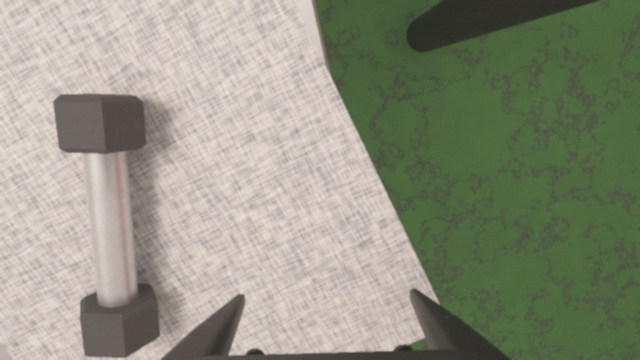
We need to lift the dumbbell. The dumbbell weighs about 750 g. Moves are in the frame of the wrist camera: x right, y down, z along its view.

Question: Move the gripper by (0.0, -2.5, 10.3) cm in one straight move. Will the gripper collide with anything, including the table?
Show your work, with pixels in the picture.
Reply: Path of the gripper's tip: (327, 296) to (324, 208)
Height above the table: 12.9 cm to 2.3 cm
Nothing is in the way.
Answer: No

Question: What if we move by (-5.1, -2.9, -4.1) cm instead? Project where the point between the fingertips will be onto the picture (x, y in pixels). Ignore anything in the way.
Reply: (136, 230)

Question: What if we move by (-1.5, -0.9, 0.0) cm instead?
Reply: (286, 273)
